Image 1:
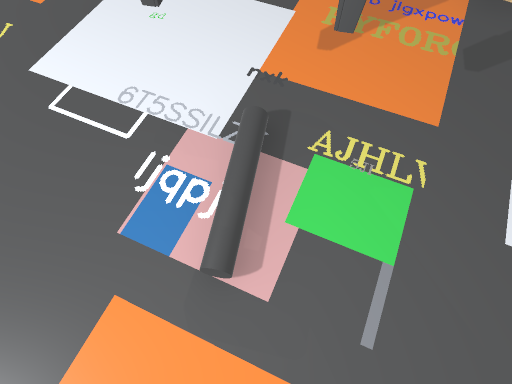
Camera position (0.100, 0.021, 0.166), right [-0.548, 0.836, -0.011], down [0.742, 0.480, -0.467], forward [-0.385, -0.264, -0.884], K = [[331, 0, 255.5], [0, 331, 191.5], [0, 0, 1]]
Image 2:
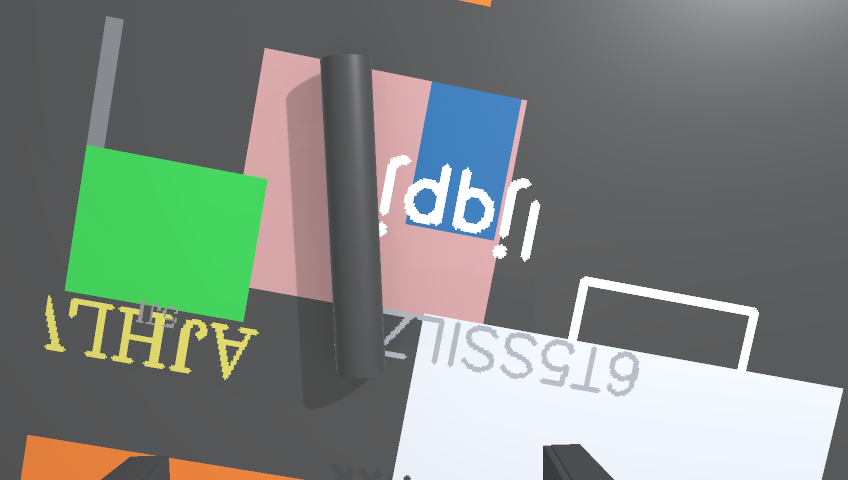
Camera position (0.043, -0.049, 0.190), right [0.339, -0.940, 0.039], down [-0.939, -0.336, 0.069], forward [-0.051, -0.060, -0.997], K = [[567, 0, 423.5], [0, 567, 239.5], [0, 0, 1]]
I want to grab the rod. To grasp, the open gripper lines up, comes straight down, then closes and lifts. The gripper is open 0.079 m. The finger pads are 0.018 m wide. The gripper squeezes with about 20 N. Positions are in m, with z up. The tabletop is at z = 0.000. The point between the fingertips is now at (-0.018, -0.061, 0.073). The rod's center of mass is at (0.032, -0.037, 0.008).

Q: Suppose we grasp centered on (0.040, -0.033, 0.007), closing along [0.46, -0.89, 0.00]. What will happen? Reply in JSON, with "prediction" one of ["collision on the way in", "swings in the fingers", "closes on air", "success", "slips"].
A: {"prediction": "success"}
